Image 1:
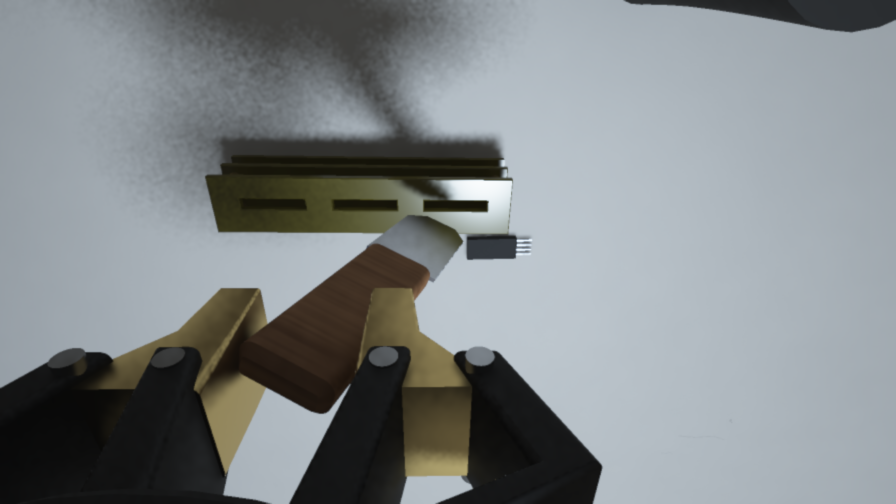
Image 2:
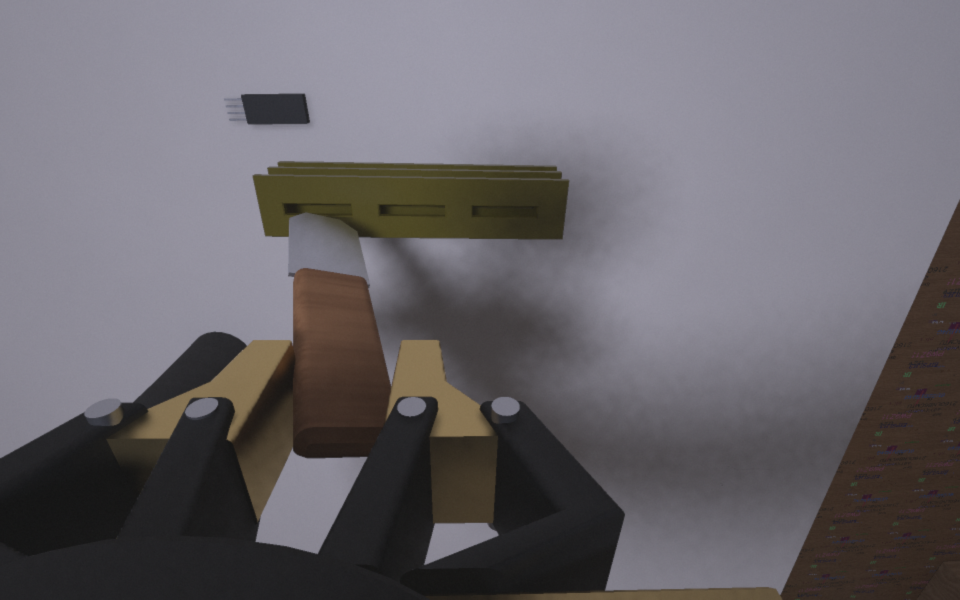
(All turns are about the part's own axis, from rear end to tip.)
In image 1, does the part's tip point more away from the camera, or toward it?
Away
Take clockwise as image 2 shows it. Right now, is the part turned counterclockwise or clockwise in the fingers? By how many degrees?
Clockwise, 21°
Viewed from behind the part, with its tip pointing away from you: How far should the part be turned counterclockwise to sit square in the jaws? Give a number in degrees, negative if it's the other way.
21
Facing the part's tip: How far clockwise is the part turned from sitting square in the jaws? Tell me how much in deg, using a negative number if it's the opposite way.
-21
